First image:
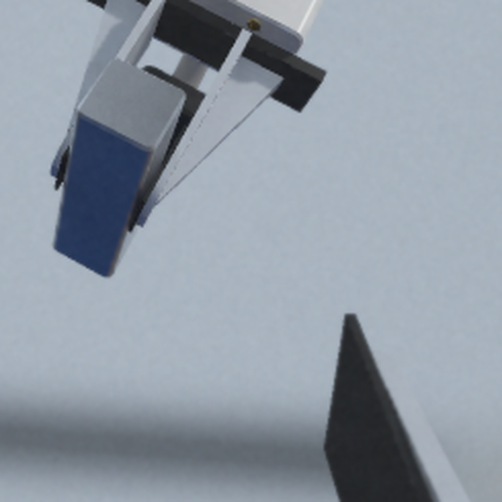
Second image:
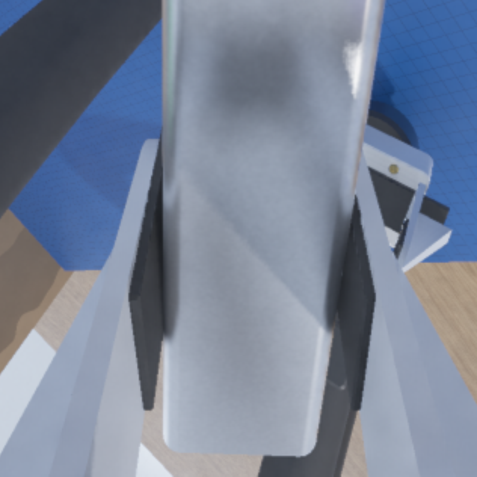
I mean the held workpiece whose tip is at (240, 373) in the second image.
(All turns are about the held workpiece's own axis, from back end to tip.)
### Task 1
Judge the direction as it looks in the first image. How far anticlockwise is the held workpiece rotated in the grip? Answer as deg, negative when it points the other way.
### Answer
0
